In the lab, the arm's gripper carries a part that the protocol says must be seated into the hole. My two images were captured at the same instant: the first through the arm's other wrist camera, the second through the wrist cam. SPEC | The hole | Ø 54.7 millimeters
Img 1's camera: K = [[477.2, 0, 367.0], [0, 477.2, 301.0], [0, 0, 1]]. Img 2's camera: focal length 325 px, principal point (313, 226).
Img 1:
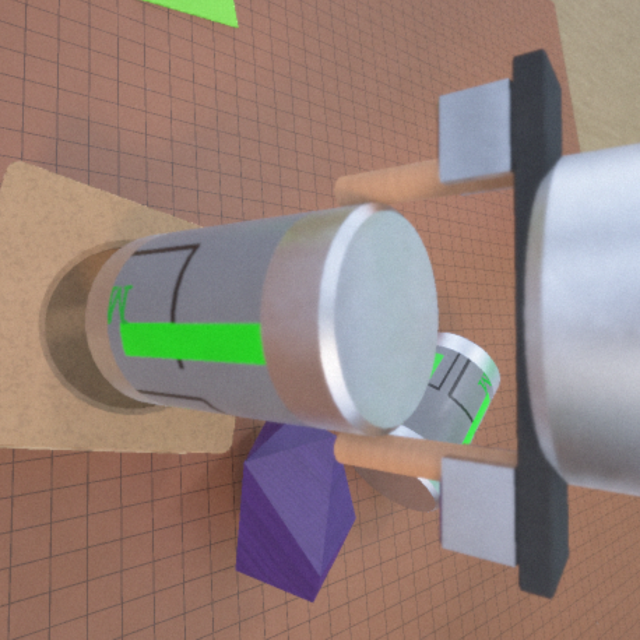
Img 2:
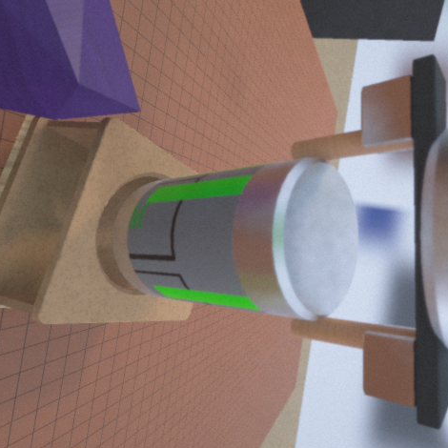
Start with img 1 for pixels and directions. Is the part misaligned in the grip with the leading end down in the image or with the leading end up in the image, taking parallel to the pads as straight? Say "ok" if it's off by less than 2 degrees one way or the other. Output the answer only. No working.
ok

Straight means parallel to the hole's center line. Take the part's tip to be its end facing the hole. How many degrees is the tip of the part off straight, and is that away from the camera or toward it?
11.0°, toward the camera

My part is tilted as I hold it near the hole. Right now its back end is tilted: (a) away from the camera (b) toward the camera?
a

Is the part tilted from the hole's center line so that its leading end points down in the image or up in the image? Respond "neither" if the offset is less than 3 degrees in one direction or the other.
Up

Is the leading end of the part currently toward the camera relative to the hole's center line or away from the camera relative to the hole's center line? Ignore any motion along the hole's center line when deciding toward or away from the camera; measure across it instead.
Away

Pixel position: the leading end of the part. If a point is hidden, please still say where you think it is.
(166, 318)

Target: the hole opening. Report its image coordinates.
(143, 325)

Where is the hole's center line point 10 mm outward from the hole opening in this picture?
(154, 321)

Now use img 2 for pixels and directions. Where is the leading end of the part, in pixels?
(170, 238)

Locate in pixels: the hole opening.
(152, 234)

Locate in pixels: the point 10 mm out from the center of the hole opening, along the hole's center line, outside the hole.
(169, 236)

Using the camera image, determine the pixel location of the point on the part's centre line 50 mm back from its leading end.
(252, 238)

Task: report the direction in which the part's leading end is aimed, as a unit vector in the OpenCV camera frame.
[-0.85, 0.02, 0.52]

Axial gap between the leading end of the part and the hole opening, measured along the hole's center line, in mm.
12.8 mm

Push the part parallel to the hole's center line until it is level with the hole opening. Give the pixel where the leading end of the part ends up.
(148, 234)

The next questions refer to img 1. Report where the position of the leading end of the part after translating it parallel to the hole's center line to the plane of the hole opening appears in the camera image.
(151, 323)

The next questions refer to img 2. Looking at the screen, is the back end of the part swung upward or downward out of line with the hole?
upward

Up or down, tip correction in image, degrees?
Up 5.9°
